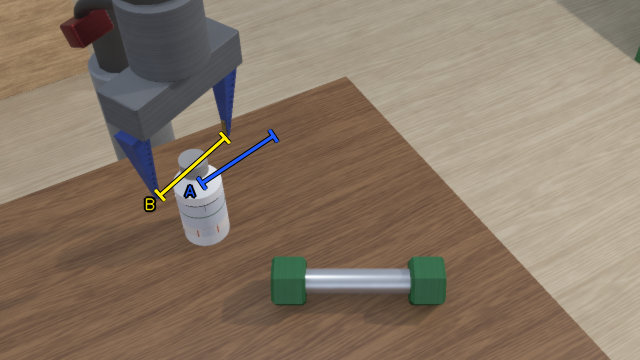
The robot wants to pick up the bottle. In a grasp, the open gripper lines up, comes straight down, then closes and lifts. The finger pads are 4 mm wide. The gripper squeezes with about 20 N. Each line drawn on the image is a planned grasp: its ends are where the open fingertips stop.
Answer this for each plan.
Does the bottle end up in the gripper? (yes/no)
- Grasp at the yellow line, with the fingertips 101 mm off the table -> yes
